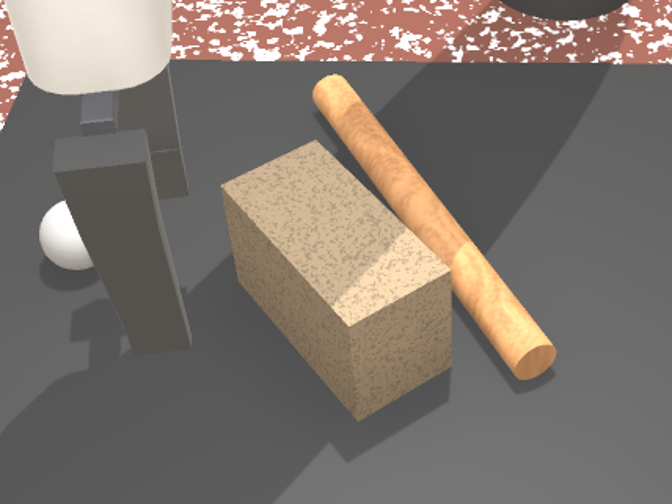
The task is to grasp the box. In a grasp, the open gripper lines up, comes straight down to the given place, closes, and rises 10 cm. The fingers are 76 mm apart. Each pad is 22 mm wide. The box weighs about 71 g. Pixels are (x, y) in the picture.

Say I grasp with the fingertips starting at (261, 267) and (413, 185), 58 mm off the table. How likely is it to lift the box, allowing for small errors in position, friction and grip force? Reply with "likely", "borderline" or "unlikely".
borderline
